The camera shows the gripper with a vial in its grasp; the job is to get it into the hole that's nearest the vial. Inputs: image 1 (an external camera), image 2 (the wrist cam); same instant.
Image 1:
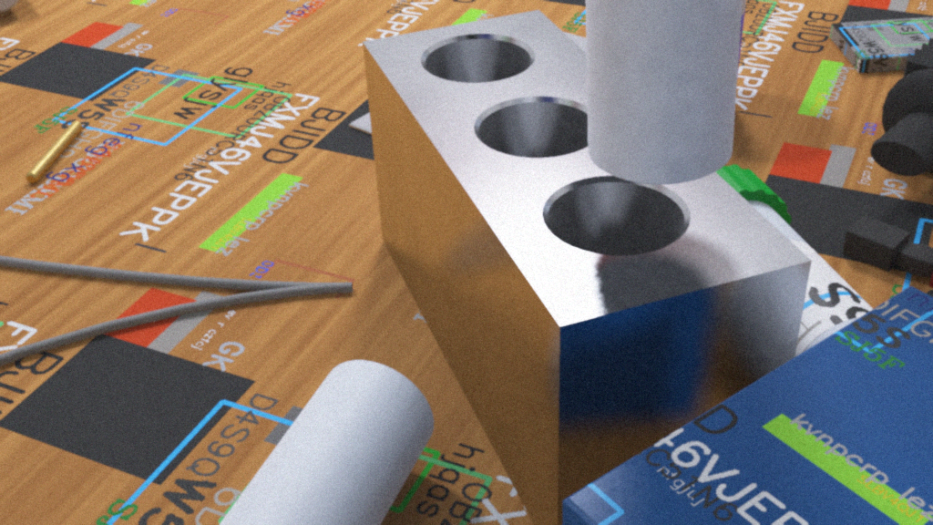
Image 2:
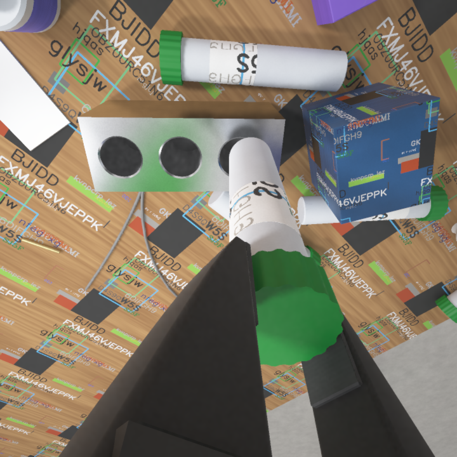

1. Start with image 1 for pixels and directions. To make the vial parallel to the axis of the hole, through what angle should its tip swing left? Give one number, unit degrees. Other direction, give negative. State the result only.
2
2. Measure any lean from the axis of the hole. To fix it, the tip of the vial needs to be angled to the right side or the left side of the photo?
It needs to be angled to the left side.
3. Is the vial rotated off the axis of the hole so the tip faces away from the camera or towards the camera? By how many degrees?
2 deg towards
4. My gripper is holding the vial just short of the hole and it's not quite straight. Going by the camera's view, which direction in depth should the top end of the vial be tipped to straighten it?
Toward the camera
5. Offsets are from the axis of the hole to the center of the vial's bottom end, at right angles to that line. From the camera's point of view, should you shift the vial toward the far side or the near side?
The far side
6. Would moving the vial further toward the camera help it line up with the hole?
No
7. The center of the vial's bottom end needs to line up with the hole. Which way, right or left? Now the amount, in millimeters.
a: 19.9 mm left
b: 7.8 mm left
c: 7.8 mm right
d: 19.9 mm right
b
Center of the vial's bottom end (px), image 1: (659, 153)
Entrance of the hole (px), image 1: (615, 213)
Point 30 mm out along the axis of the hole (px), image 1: (622, 78)
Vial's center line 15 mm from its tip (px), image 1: (661, 80)
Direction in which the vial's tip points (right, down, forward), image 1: [0.08, 0.83, 0.55]
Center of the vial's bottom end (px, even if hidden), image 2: (250, 158)
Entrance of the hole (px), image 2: (239, 158)
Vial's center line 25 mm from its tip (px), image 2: (252, 173)
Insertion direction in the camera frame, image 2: [-0.05, -0.53, 0.84]
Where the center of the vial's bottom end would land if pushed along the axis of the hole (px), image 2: (247, 150)
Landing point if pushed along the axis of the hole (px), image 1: (654, 221)
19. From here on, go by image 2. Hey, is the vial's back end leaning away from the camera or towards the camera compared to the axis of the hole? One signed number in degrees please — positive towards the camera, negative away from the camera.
0
